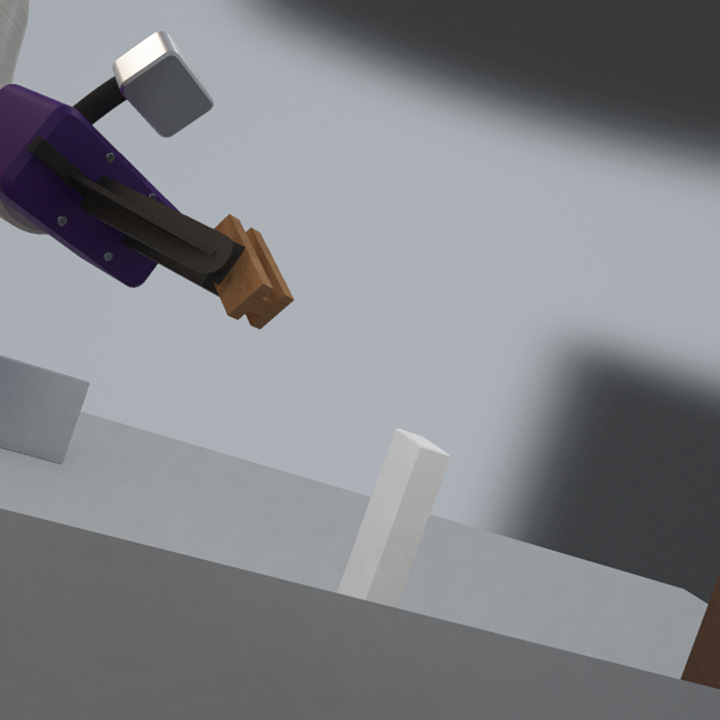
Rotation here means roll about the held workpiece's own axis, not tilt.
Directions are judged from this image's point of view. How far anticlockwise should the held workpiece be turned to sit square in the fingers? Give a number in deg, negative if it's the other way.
-12.8

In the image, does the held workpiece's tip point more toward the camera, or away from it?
Toward
